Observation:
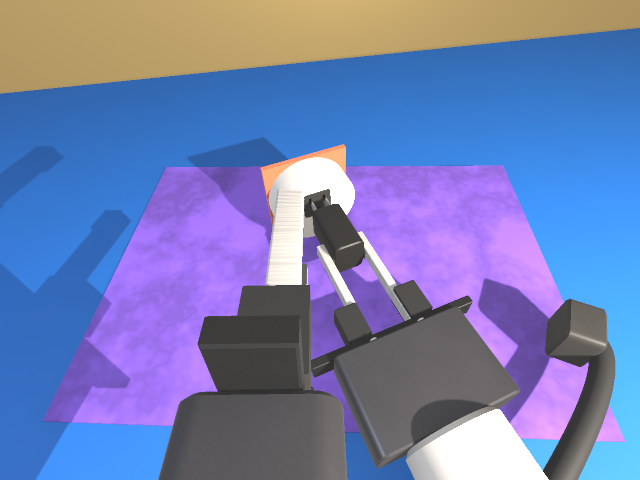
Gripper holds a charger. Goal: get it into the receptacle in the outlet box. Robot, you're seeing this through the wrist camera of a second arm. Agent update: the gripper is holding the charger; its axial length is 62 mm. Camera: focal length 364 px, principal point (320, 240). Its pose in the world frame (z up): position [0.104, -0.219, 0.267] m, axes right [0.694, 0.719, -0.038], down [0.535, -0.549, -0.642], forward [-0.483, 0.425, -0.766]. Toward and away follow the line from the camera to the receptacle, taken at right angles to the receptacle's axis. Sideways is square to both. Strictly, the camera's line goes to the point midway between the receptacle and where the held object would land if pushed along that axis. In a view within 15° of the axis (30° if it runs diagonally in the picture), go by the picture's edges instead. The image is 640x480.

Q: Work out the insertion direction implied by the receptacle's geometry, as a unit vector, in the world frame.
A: [-0.93, 0.37, 0.00]
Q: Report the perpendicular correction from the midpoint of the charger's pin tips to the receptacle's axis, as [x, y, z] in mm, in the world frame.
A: [0.0, -0.1, -0.2]
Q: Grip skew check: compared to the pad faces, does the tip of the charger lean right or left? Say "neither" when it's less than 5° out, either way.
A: neither
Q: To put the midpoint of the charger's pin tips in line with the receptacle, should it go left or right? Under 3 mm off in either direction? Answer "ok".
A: ok
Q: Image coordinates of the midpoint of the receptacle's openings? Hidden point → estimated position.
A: (317, 203)
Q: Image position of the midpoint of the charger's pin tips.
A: (319, 206)
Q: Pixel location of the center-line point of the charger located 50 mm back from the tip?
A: (343, 247)
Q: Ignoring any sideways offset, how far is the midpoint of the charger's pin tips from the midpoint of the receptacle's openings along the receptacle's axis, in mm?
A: 4.1 mm
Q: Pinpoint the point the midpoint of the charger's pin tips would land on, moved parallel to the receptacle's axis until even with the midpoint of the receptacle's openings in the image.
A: (317, 203)
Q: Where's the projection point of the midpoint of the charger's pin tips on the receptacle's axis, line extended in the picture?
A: (319, 206)
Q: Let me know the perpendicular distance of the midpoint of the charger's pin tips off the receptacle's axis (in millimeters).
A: 0.2 mm
